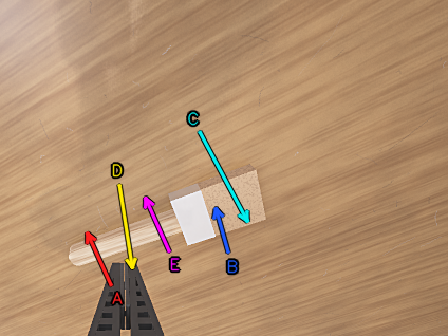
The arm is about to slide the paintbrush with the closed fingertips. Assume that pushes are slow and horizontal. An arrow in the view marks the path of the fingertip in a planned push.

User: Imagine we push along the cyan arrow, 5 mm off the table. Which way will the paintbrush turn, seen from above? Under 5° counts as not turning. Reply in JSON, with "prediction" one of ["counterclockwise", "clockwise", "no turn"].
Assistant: {"prediction": "clockwise"}
